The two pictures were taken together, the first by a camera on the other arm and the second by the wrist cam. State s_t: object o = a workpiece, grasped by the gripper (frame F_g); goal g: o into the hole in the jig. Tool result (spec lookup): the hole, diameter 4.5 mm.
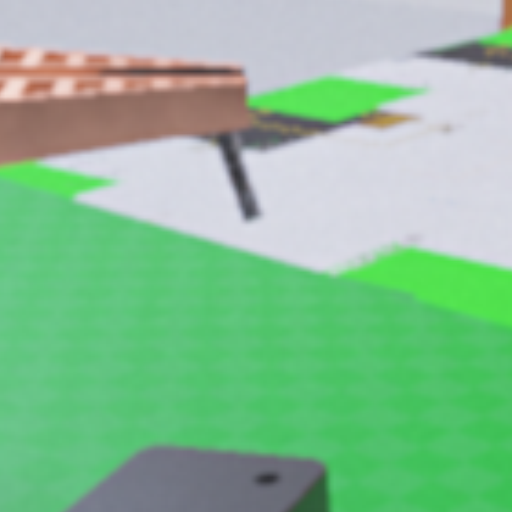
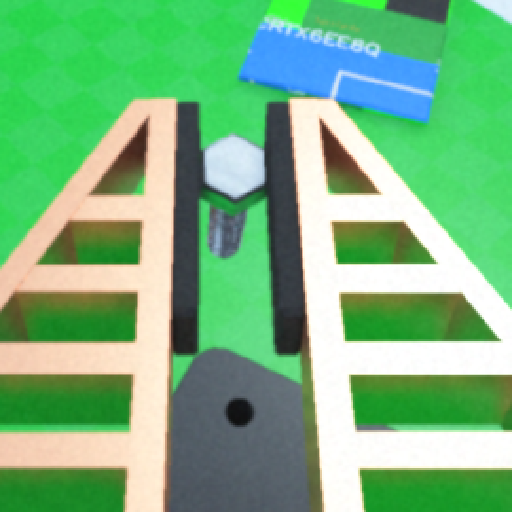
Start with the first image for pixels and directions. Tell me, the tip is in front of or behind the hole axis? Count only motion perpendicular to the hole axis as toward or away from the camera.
behind
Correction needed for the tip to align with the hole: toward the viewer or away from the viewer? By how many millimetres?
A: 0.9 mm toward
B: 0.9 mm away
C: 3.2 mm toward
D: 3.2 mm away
C
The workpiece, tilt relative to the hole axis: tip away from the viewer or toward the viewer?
away
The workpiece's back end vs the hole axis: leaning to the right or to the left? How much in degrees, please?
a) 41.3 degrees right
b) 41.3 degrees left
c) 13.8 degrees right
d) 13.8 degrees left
d
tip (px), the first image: [253, 218]
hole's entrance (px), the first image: [267, 478]
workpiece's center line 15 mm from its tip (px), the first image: [223, 134]
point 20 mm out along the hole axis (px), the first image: [256, 369]
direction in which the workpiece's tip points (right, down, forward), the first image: [0.30, 0.89, 0.34]
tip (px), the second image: [223, 242]
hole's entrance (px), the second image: [239, 412]
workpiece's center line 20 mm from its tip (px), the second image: [233, 177]
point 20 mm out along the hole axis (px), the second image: [244, 354]
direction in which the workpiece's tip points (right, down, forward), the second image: [-0.03, 0.42, 0.91]
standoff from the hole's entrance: 45.1 mm
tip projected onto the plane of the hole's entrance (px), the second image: [218, 399]
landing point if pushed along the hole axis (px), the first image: [277, 470]
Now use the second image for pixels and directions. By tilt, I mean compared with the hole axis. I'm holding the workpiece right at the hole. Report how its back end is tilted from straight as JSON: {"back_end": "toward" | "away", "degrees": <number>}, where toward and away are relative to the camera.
{"back_end": "toward", "degrees": 13.7}
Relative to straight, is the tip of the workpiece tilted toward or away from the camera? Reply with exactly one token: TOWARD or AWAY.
AWAY
